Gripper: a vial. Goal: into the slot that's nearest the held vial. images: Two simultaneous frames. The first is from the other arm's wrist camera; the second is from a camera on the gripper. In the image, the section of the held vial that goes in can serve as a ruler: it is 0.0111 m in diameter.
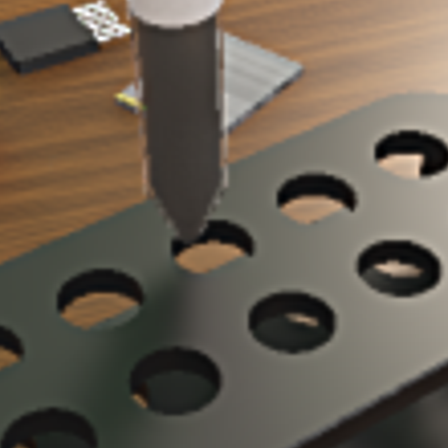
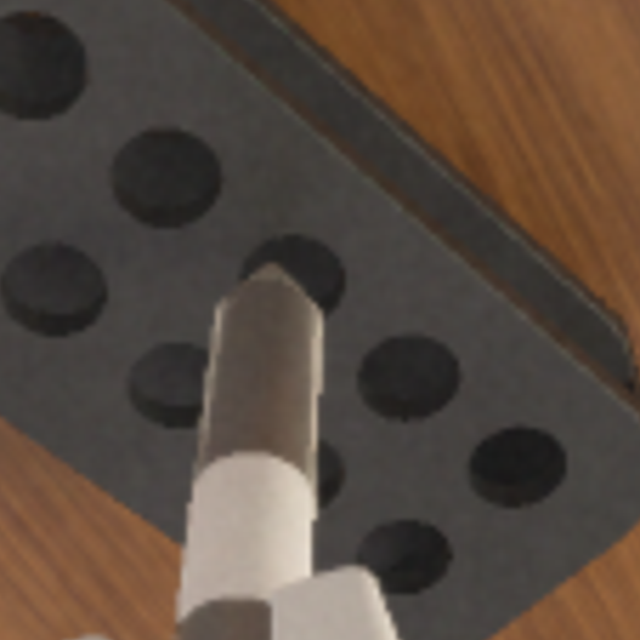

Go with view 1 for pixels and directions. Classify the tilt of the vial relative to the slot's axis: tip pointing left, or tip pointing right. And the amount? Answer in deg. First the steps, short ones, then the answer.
Tip at (188, 236)
30 mm back along its center line: (178, 62)
If it were straight, that would be at (183, 52)
The difference has a component of 5.2 px left
At about 8.18 px/mm, that's 5.2 / 8.18 = 0.6 mm
Its rear end leans asin(0.6 / 30) = 1° that way, so its tip points right
=> 1° right

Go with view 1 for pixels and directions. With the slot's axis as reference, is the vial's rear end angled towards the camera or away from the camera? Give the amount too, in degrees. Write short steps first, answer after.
Tip at (188, 236)
30 mm back along its center line: (178, 62)
If it were straight, that would be at (183, 52)
The difference has a component of 9.7 px towards the camera
At about 4.55 px/mm, that's 9.7 / 4.55 = 2.1 mm
Its rear end leans asin(2.1 / 30) = 4° that way, so its tip points away from the camera
=> 4° towards

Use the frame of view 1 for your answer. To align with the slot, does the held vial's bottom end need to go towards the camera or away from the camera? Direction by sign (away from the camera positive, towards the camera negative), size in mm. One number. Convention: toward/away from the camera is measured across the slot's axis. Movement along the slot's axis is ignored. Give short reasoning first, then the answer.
View 1: tip at (188, 236), slot at (212, 246)
View 2: tip at (272, 275), slot at (292, 282)
Let g be the gap along the axis, d the offset away from view 1's camera, and s the offset to the right in view 1
s ≈ -3.3 mm
In view 1 it looks 1.3 mm out along the axis: 0.75 g + 0.66 d + 0.01 s = 1.3
In view 2 it looks -2.0 mm across the axis (right is positive): 0.99 d + 0.16 s = -2.0
Solving: g = 3.1 mm, d = -1.5 mm
=> +1.5
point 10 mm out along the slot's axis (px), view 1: (212, 190)
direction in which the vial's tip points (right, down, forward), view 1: [0.03, 0.70, 0.71]
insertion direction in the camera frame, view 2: [-0.02, -0.64, 0.77]
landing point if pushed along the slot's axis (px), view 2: (271, 259)
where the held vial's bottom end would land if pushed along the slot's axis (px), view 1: (189, 254)
